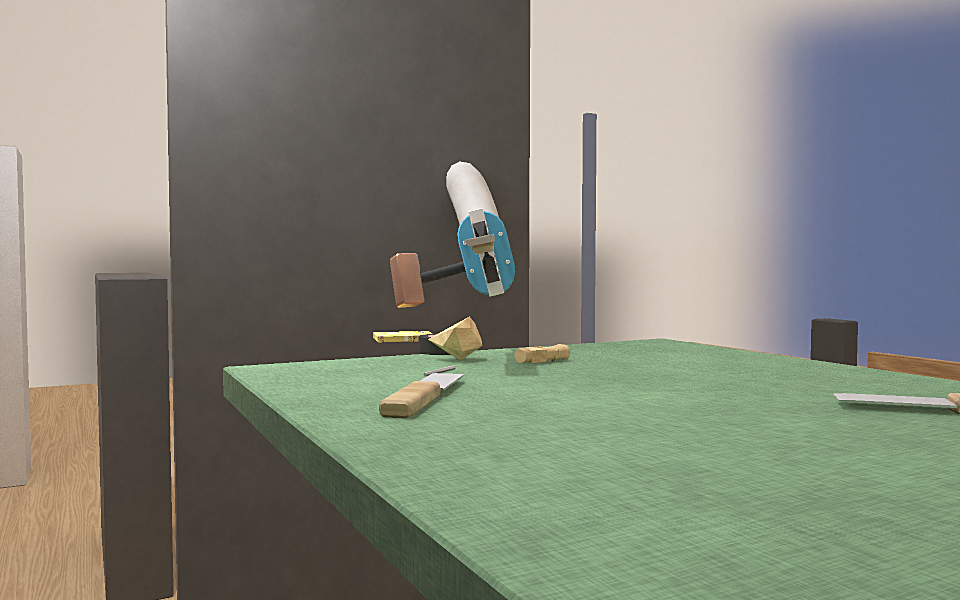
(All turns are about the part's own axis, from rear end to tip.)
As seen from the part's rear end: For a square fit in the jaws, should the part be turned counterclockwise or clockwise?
clockwise
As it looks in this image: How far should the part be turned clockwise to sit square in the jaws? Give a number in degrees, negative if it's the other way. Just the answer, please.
-3
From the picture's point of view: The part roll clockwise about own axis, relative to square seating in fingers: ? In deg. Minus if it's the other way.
3
